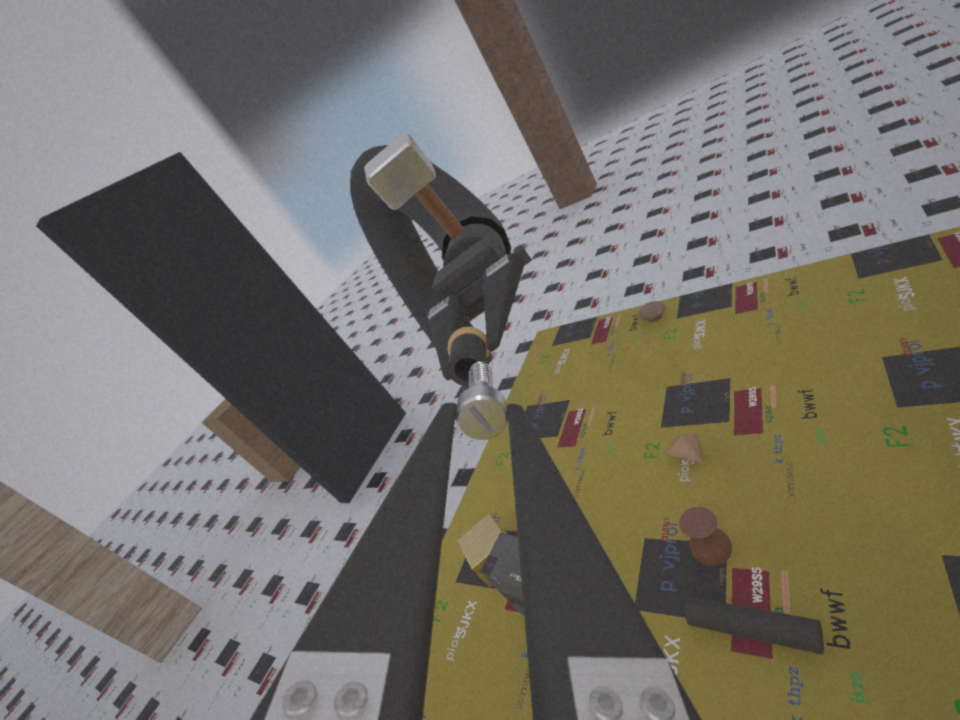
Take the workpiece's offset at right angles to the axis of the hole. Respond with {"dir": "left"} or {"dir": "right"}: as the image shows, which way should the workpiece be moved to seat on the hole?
{"dir": "left"}

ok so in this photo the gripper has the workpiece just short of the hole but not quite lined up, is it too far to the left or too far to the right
too far to the right

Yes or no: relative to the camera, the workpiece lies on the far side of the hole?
No
